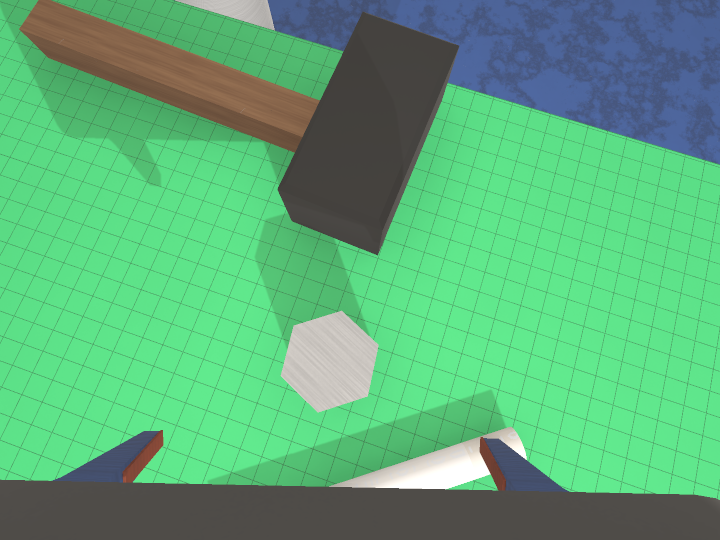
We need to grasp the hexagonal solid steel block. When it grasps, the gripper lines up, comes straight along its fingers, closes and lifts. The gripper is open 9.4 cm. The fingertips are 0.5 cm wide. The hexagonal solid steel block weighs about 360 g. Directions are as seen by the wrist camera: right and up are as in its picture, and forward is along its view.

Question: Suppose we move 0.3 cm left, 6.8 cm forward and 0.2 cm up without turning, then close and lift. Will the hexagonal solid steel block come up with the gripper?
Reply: Yes.

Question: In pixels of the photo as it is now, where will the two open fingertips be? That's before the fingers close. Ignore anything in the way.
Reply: [225, 374] and [432, 379]

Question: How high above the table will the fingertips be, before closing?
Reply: 1.6 cm
